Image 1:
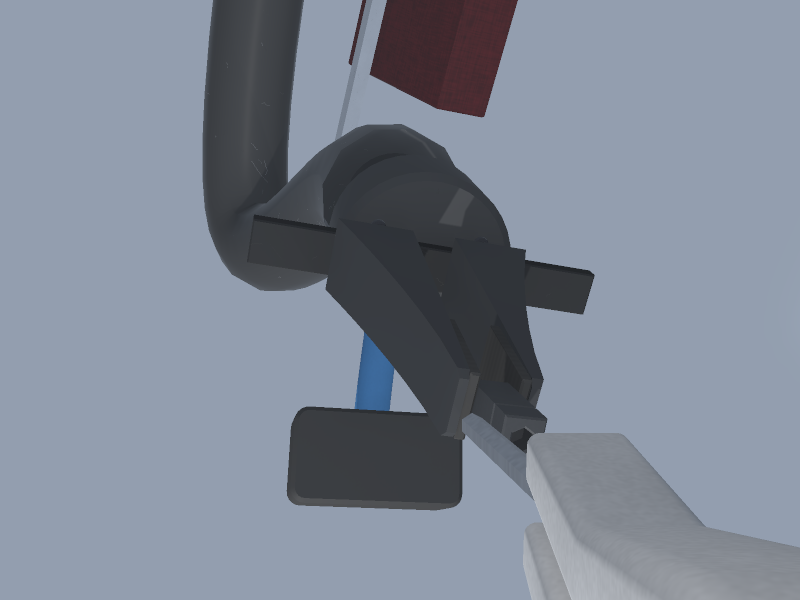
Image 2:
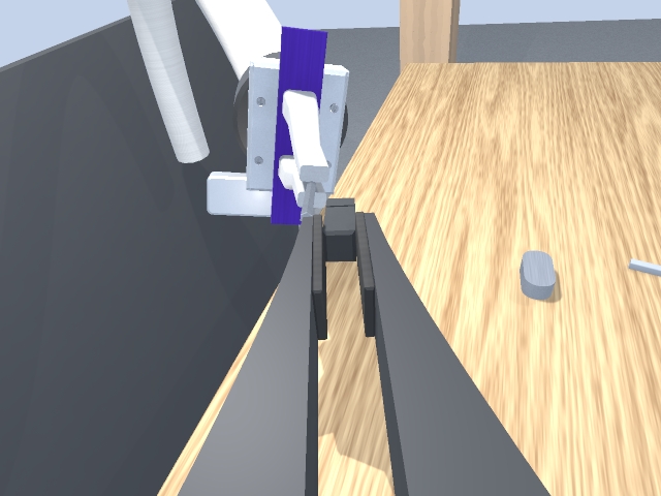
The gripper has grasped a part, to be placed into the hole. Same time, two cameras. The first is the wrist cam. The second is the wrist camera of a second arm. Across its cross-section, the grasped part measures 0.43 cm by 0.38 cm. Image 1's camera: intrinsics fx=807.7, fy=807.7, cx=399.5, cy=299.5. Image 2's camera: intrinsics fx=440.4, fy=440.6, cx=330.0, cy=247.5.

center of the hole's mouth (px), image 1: [522, 440]
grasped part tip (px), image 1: [471, 424]
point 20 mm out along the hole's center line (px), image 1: [564, 485]
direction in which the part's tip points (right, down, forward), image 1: [-0.17, -0.08, 0.98]
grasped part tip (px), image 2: [306, 218]
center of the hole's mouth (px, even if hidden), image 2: [341, 211]
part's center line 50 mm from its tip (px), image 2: [311, 183]
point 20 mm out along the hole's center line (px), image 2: [342, 189]
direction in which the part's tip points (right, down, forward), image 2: [0.00, 0.36, -0.93]
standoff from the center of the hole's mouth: 3.2 mm
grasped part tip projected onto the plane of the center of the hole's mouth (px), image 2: [305, 222]
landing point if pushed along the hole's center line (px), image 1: [466, 418]
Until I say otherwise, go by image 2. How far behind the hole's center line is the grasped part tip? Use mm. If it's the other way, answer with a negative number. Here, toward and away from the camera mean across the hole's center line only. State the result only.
5.5
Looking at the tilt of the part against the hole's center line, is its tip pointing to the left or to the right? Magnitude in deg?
right, 1.7°
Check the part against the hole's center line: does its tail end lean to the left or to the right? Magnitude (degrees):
left, 1.7°
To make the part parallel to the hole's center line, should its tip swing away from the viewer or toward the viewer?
away
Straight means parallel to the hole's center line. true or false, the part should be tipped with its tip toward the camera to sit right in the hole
false
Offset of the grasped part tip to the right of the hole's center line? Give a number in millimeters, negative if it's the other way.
-10.8
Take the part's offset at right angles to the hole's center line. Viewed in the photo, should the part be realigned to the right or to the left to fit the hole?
Right
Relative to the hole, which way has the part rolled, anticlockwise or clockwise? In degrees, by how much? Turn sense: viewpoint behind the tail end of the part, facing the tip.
anticlockwise, 10.0°
